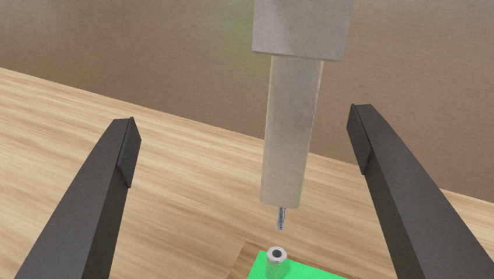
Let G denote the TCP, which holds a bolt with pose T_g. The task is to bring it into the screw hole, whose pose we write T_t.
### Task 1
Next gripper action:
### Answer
It's lined up and straight, so guide it straight in.
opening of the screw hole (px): (277, 253)
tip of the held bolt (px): (280, 227)
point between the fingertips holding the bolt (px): (280, 194)
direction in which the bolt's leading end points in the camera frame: [-0.02, 0.84, 0.54]
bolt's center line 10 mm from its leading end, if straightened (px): (282, 209)
